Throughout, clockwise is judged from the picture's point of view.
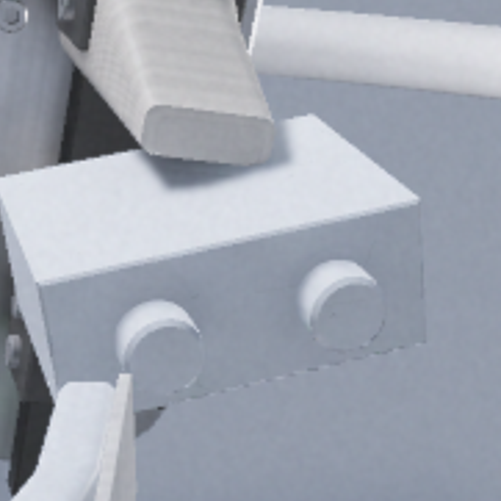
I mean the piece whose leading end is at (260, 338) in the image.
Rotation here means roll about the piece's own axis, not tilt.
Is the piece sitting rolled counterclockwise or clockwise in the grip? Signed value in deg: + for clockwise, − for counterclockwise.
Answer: -19
